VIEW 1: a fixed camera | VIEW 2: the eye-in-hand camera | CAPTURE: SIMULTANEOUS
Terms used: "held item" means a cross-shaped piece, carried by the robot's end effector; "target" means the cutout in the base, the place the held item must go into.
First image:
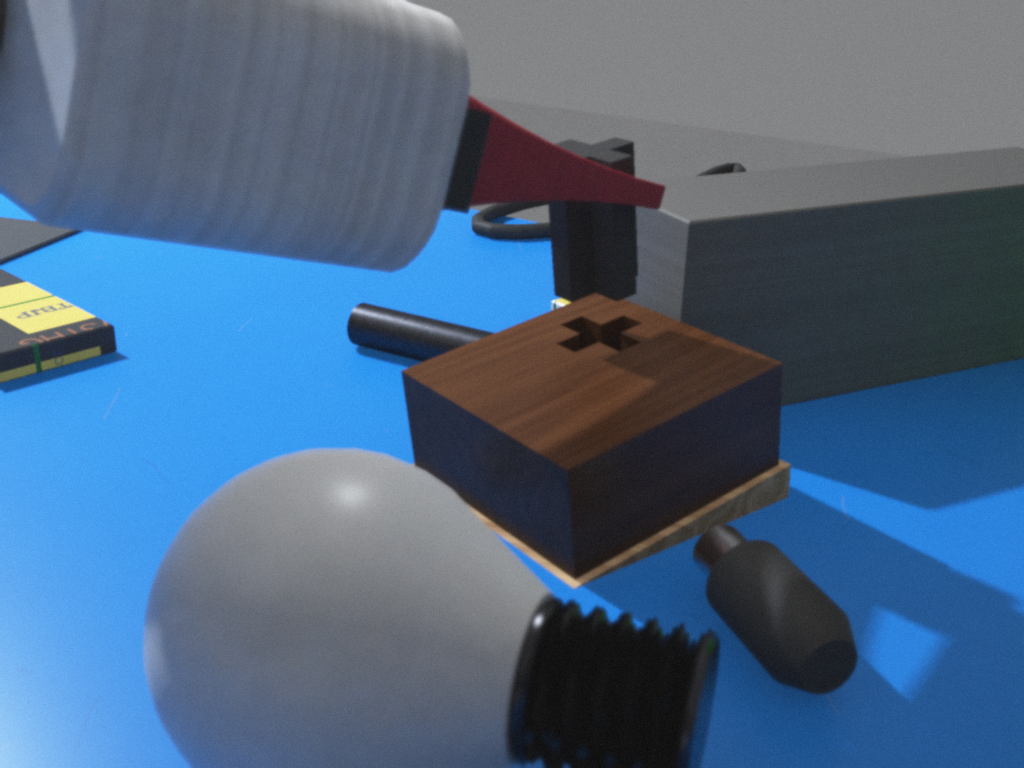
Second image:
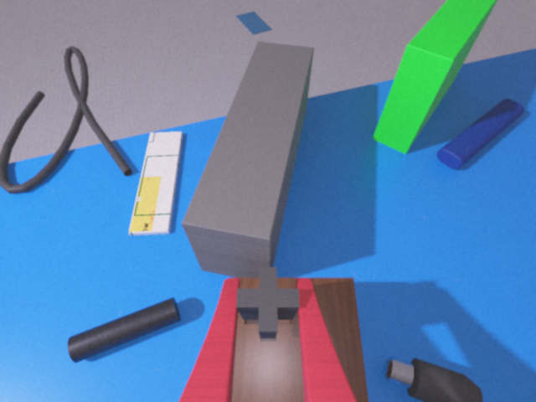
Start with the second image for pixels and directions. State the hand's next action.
It's lined up and straight, so push it straight in.
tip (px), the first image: [596, 285]
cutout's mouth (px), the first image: [599, 333]
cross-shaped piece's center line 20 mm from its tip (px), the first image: [593, 210]
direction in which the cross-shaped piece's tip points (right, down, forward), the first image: [0.08, 0.88, 0.47]
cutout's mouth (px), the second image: [268, 315]
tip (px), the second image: [267, 312]
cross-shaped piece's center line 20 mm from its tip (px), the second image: [267, 304]
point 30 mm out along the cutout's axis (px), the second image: [268, 306]
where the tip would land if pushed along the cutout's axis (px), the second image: [267, 316]
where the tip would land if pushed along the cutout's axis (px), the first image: [599, 333]
